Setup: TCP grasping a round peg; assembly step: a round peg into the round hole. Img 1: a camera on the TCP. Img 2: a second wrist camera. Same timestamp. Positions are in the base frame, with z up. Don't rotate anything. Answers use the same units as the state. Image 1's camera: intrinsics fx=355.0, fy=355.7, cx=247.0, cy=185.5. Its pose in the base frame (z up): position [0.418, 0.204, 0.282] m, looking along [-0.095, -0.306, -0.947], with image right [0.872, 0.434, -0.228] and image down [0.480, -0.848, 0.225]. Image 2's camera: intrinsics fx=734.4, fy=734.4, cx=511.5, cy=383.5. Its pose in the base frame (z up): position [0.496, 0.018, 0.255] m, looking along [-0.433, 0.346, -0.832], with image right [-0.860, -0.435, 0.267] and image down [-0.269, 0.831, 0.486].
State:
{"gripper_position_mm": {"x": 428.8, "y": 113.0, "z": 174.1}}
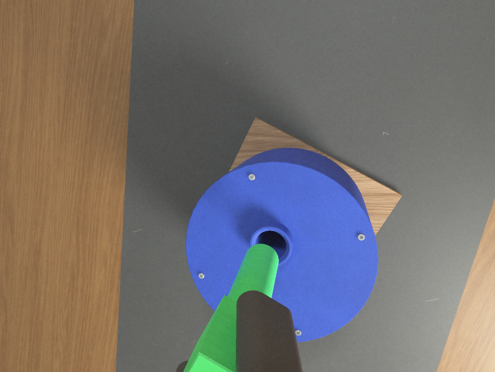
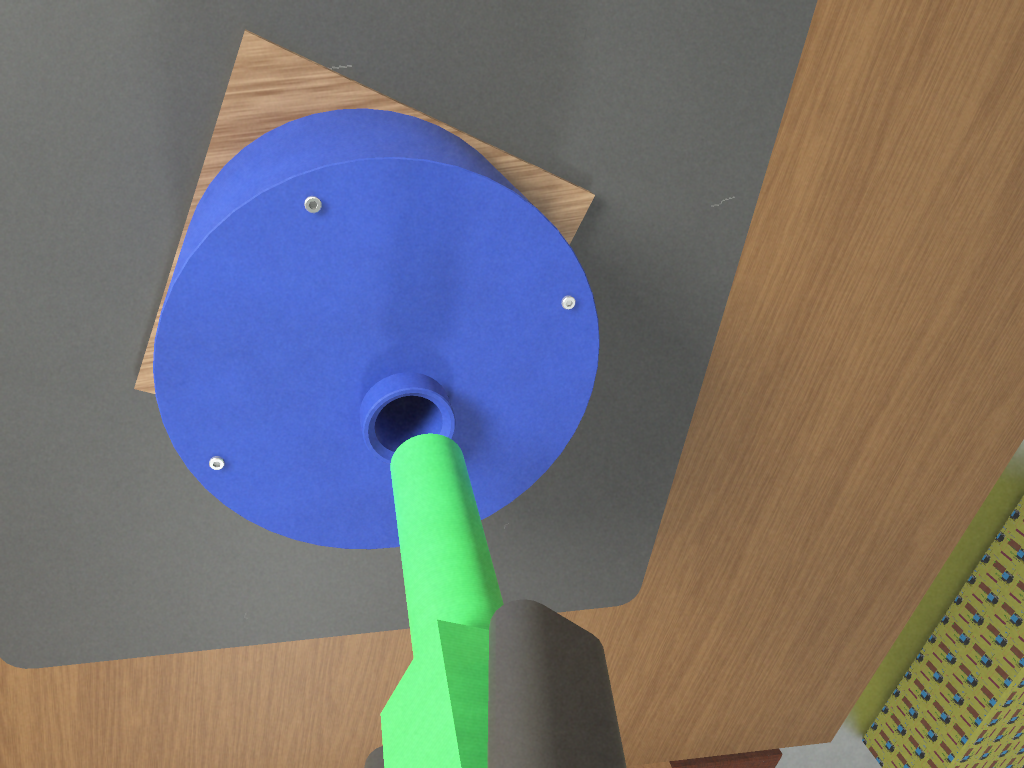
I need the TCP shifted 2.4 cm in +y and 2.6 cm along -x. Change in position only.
{"x": -26.0, "y": 24.0, "z": 0.0}
